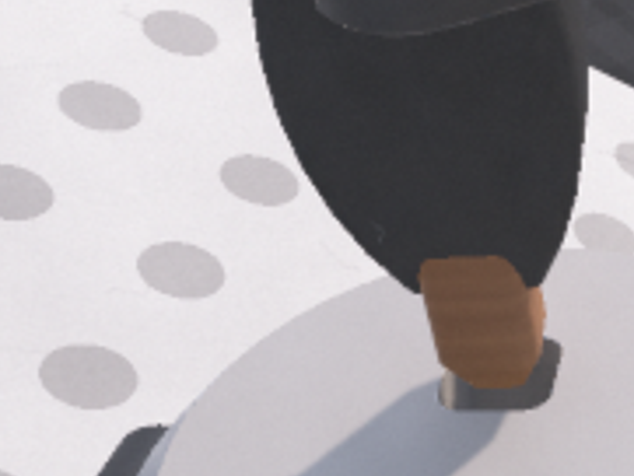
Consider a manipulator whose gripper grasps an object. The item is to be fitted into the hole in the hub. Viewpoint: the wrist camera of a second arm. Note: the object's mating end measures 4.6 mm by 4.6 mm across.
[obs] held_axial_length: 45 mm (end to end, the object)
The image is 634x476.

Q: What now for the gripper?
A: Roll the object 4° clockwise, as seen from its rear end. Then slide it straight in.
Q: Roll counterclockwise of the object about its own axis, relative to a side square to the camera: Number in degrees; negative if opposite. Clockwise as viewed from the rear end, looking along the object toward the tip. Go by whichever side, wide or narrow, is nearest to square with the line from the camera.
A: -14
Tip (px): [500, 371]
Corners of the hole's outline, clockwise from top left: [455, 337], [564, 337], [547, 409], [432, 409]
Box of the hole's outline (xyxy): [432, 337, 564, 409]
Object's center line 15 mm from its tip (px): [439, 90]
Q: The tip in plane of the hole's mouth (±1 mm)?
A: Yes
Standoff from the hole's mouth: 0 mm
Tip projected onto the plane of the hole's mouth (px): [501, 373]
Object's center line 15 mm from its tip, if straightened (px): [438, 90]
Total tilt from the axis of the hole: 0°
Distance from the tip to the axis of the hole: 0 mm
